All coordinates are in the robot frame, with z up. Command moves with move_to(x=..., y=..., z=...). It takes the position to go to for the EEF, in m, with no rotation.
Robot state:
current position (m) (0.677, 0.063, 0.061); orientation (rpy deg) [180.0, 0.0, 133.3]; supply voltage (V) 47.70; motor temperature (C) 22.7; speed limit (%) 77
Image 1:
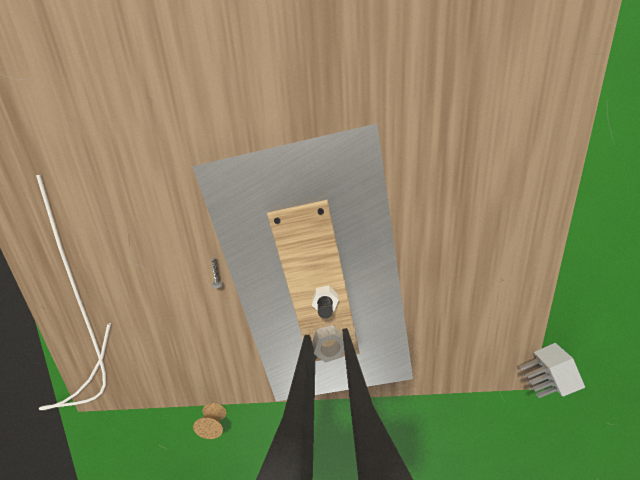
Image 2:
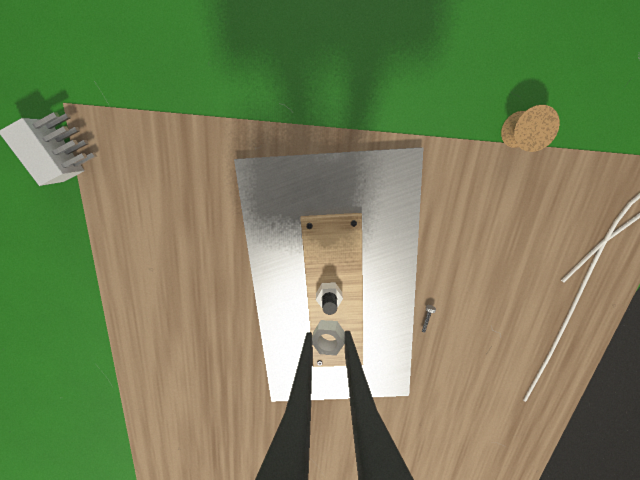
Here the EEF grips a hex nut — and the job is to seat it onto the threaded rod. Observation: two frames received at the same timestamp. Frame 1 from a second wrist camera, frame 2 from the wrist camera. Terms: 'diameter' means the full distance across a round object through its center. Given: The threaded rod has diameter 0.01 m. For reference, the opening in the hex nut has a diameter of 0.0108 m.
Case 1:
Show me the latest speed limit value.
77%
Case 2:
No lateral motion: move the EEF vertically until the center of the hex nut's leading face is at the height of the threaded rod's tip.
move_to(x=0.677, y=0.063, z=0.036)
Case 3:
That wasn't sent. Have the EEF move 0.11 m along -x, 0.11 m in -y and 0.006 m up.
move_to(x=0.567, y=-0.047, z=0.067)
